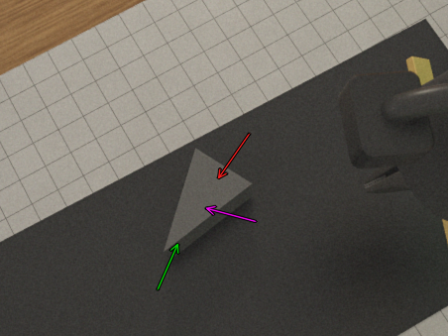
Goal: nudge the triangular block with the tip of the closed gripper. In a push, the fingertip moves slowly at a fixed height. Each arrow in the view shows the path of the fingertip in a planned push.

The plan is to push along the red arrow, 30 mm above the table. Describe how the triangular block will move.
It slides along with almost no turn.
